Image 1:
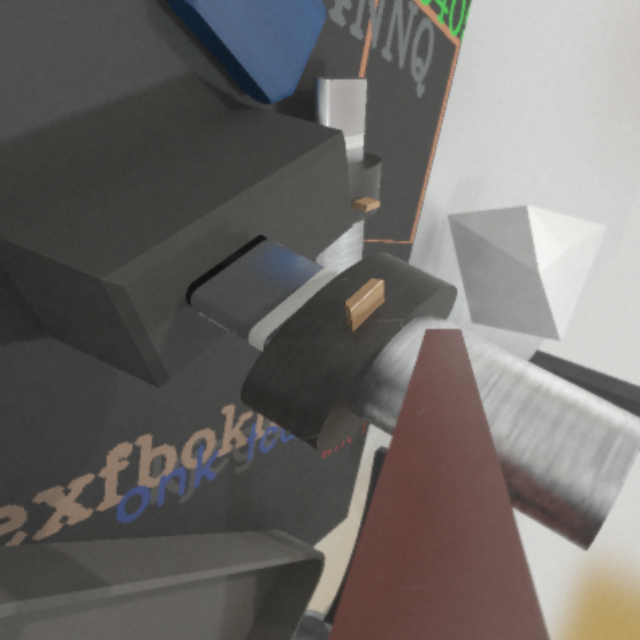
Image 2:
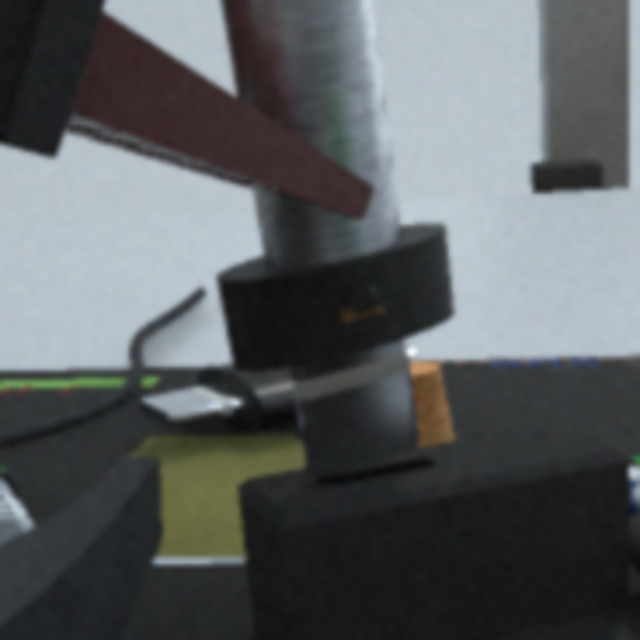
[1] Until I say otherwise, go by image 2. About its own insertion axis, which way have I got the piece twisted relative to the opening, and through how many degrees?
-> Counterclockwise, through 5 degrees.
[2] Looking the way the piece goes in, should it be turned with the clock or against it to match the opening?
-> With it
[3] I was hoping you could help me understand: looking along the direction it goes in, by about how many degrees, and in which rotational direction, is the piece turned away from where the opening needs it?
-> 5° counterclockwise
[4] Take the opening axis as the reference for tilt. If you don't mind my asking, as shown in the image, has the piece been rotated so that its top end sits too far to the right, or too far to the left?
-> Its top end sits 3° too far to the left.
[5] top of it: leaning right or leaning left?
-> left
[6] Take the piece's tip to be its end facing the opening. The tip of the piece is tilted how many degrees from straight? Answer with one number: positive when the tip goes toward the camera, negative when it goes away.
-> -6°
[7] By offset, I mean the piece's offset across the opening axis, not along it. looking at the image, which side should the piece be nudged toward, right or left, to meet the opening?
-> right
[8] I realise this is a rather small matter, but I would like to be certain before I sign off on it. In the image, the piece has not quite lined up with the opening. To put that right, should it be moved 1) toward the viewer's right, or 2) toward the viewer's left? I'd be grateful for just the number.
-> 1
